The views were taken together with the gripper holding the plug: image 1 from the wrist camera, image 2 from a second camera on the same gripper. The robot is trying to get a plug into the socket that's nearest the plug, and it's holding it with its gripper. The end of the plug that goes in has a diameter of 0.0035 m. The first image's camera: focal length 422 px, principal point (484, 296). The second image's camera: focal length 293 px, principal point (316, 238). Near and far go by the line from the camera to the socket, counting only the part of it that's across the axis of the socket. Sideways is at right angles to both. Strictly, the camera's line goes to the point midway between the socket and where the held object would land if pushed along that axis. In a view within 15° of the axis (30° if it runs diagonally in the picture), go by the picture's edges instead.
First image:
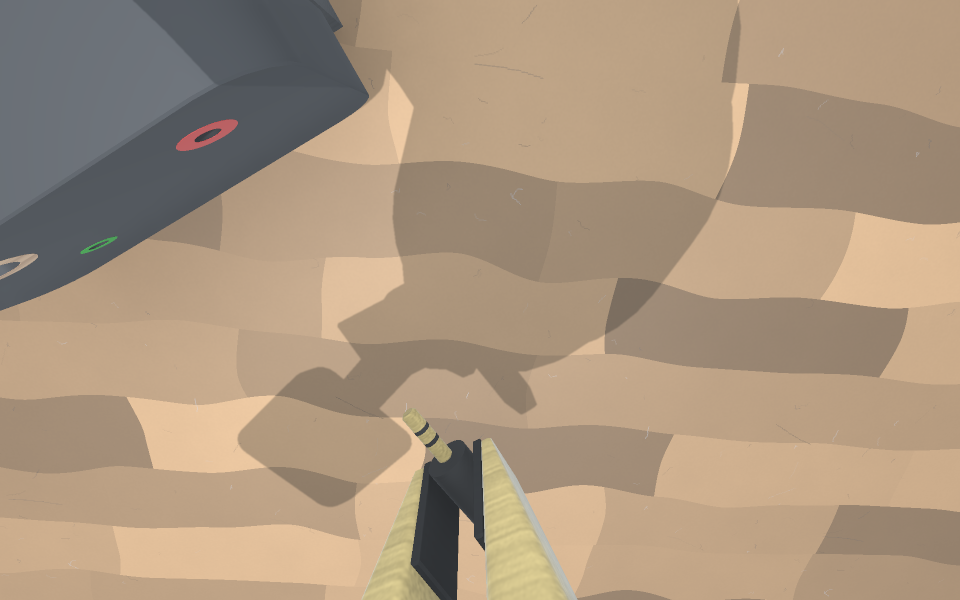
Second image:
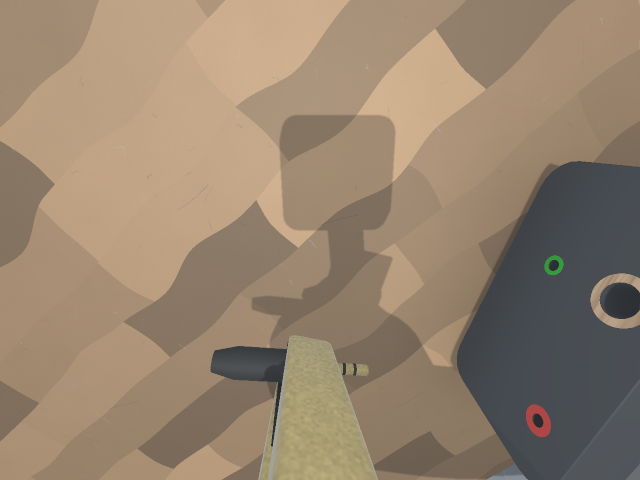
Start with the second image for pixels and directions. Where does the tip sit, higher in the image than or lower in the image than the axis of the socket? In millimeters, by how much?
higher, 5.6 mm
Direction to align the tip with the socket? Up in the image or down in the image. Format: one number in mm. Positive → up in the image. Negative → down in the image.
-5.6
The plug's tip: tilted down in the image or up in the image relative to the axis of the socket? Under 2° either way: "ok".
up
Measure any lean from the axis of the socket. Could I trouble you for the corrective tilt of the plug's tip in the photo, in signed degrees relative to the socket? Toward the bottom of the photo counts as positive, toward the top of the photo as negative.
+6.5°
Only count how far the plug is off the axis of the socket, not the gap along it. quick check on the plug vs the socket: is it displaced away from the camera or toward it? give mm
away from the camera, 2.3 mm
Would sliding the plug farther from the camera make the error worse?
Yes
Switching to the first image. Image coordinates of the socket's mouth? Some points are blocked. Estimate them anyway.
(207, 135)
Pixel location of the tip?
(407, 412)
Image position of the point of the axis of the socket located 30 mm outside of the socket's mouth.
(324, 297)
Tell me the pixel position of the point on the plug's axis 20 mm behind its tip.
(462, 476)
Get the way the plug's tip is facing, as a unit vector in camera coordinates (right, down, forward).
[-0.57, -0.78, -0.26]
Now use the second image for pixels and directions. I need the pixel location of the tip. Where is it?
(367, 370)
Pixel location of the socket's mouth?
(537, 420)
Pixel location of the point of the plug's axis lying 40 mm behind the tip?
(244, 363)
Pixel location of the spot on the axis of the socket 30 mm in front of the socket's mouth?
(456, 405)
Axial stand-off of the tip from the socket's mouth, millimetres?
60.2 mm
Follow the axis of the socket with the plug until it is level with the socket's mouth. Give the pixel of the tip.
(529, 400)
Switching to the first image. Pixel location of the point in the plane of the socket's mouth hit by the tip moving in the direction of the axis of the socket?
(214, 143)
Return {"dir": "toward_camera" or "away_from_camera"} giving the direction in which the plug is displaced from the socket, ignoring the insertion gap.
{"dir": "away_from_camera"}
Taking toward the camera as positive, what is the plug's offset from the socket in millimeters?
-6.0 mm
